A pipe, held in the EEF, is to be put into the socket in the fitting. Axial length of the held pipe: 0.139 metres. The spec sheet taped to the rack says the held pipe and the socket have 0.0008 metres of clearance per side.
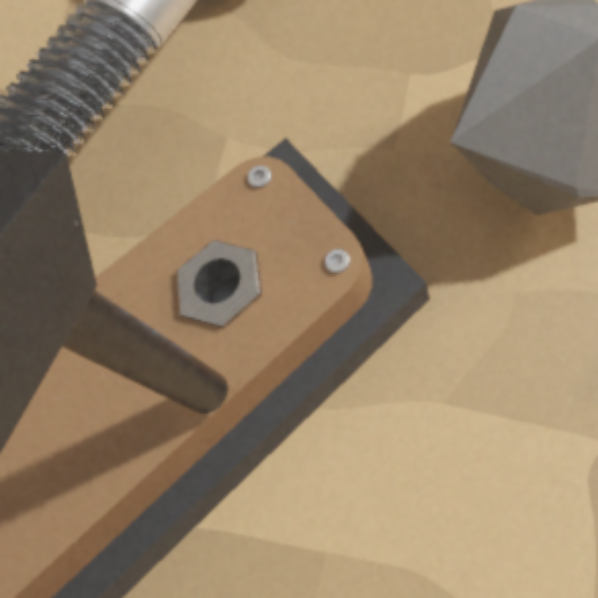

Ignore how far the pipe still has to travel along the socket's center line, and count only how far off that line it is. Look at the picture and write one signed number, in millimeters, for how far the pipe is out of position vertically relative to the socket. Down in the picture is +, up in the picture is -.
+19.4 mm
